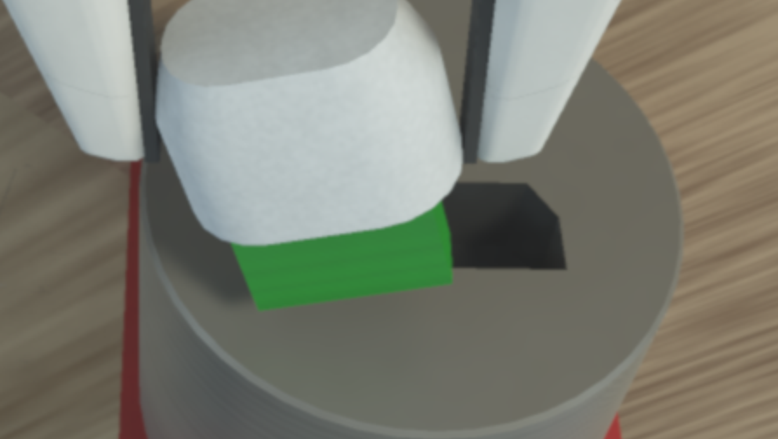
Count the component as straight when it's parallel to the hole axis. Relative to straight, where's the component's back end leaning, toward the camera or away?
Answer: It's leaning away from the camera.
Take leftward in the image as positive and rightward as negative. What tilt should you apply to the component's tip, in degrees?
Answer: 20°
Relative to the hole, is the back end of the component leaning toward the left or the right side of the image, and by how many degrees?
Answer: Toward the left side, 20 degrees
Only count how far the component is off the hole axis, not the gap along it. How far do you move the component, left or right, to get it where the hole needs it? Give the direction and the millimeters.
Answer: 10 mm right
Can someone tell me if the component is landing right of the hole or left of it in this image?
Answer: It's landing left of it.
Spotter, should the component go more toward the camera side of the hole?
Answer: No
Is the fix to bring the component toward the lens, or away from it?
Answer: Away from the lens, 11 mm.
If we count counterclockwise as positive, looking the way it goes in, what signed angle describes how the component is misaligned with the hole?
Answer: -2°
